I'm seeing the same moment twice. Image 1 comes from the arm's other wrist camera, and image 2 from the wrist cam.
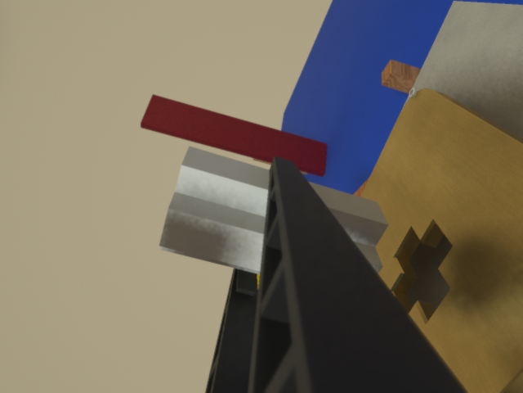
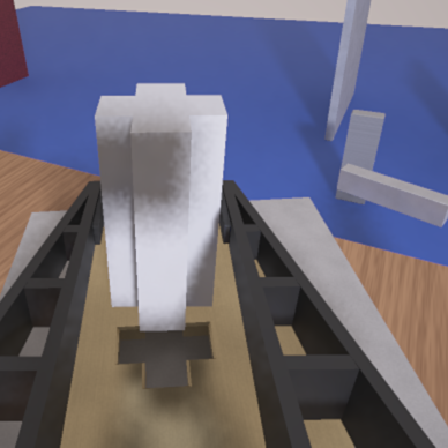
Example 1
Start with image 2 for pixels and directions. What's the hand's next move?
Tilt the held object's back end 2 degrees left, pivoting on its leading end. Move the held object 5.1 mm closer to the camera. Then slide it straight in.
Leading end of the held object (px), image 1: (361, 249)
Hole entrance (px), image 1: (417, 270)
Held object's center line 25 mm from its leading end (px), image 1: (303, 233)
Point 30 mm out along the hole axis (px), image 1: (348, 253)
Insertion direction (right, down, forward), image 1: [0.96, 0.25, 0.13]
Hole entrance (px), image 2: (164, 342)
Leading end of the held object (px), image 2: (162, 290)
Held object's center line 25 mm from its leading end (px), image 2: (161, 240)
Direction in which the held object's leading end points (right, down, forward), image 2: [0.01, 0.86, 0.51]
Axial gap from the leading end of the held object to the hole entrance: 23.4 mm
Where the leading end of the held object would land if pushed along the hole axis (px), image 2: (164, 331)
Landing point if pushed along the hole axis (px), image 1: (413, 262)
